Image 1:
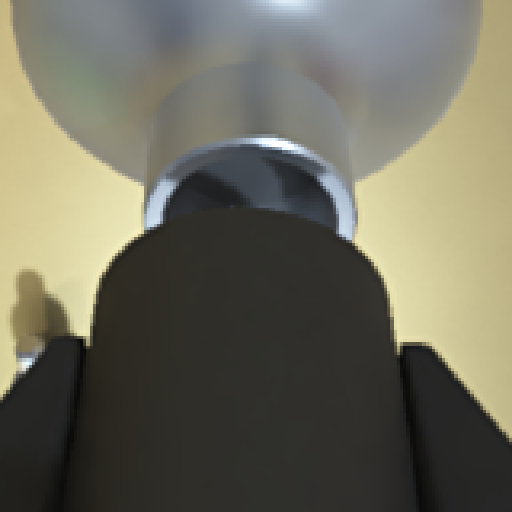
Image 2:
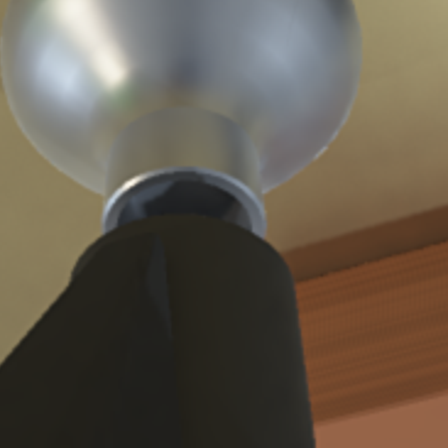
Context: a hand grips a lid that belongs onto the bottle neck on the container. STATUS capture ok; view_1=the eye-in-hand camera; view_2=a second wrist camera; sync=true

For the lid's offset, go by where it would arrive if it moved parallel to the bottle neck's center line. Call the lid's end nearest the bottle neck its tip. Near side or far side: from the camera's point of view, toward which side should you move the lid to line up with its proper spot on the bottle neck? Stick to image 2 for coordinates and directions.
Far side
